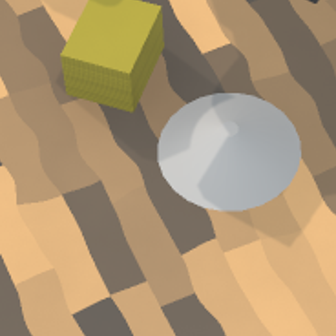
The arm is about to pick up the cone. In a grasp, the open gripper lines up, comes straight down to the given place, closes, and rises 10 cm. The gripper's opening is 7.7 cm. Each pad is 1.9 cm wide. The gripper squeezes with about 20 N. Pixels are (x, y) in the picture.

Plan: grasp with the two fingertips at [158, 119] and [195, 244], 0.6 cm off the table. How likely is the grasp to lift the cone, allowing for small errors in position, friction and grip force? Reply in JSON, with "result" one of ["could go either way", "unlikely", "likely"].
{"result": "unlikely"}
